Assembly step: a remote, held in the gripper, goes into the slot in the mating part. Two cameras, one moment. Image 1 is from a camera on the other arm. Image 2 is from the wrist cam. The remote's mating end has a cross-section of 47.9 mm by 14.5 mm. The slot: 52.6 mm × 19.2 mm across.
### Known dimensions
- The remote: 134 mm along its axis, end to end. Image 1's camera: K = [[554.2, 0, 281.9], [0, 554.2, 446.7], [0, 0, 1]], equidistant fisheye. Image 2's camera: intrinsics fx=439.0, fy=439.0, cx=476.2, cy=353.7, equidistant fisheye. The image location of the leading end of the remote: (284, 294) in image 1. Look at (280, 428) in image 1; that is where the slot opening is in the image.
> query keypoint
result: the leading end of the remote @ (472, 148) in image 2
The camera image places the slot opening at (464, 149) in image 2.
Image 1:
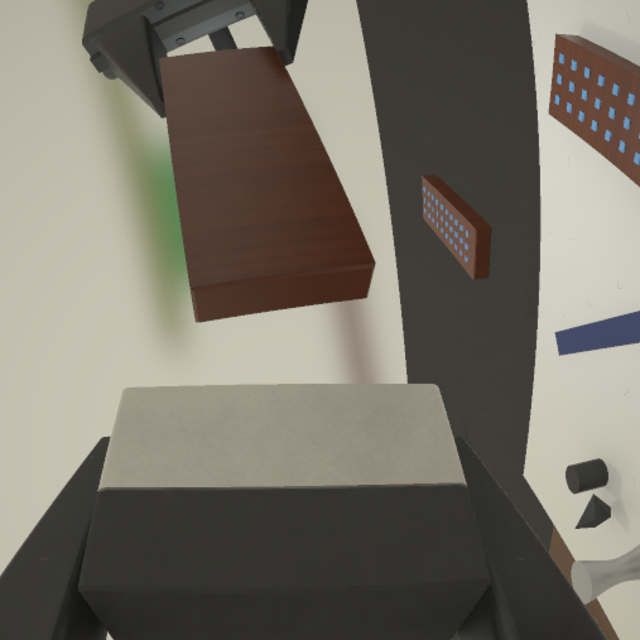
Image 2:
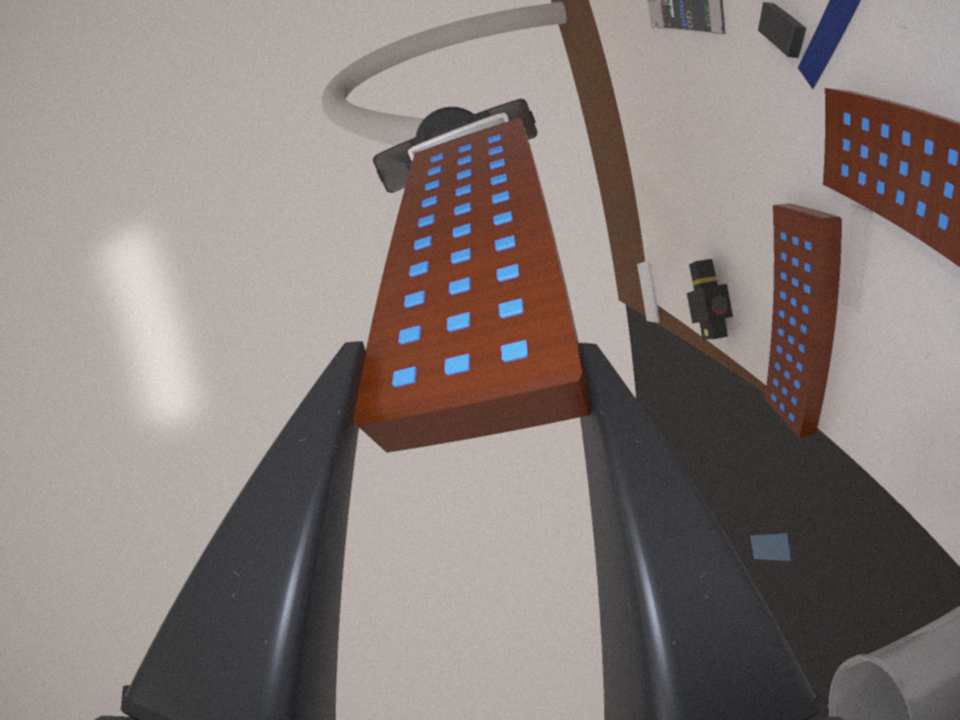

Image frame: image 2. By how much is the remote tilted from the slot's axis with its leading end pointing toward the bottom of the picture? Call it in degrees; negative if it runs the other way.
-20
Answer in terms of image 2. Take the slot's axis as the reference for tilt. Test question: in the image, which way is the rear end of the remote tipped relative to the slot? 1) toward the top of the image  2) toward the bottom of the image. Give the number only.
2
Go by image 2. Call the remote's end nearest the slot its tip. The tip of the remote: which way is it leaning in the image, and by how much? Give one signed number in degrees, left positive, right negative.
-4°
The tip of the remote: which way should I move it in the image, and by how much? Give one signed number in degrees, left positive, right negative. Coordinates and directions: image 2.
4°
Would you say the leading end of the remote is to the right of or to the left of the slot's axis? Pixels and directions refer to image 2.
Right
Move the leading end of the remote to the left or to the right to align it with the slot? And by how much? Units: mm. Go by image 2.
Left, 0.6 mm
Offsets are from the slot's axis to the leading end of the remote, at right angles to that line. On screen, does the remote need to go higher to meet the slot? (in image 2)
No
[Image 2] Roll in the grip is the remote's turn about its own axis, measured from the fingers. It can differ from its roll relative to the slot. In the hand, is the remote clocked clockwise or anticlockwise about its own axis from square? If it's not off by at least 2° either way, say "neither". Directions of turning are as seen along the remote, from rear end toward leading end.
Anticlockwise
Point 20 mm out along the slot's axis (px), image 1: (279, 360)
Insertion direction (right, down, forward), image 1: [0.02, 0.76, -0.65]
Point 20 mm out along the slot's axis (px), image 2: (466, 151)
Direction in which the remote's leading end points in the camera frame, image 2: [0.00, -0.76, 0.65]
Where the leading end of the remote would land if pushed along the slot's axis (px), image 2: (465, 143)
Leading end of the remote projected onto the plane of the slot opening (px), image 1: (290, 439)
